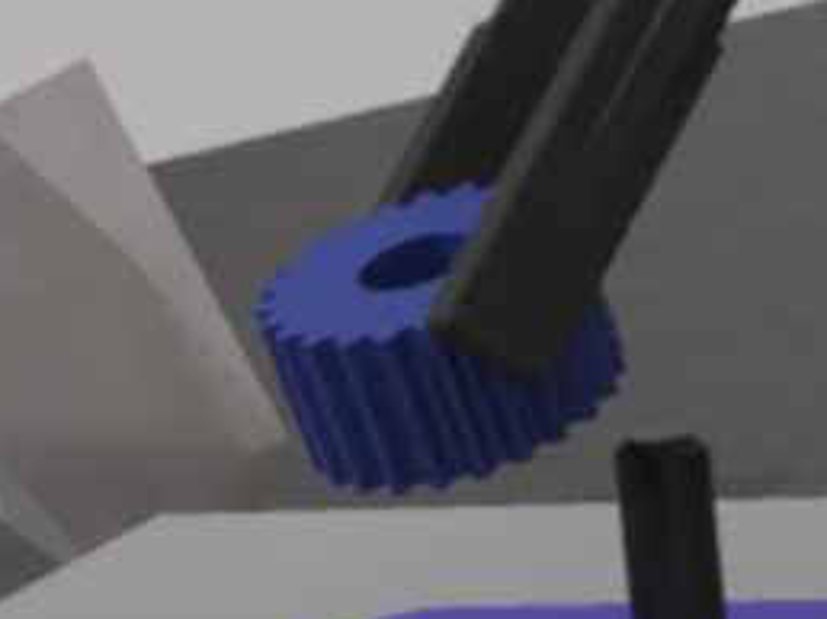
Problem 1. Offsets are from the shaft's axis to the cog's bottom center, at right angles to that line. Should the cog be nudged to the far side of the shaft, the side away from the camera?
Yes
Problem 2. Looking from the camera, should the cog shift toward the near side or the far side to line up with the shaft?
Far side
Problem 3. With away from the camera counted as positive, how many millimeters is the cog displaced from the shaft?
-4 mm
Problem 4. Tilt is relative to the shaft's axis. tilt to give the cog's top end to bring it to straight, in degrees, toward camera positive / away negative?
-15°
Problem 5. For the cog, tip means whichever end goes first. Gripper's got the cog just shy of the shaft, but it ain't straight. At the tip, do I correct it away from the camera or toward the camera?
Toward
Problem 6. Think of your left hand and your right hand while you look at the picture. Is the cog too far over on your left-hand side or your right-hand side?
It's too far over on the left-hand side.
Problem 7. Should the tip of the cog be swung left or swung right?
It should be swung left.
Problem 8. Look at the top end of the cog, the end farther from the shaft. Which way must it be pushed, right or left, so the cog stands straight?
Right
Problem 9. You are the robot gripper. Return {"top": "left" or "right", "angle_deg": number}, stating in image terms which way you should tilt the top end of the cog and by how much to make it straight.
{"top": "right", "angle_deg": 12}
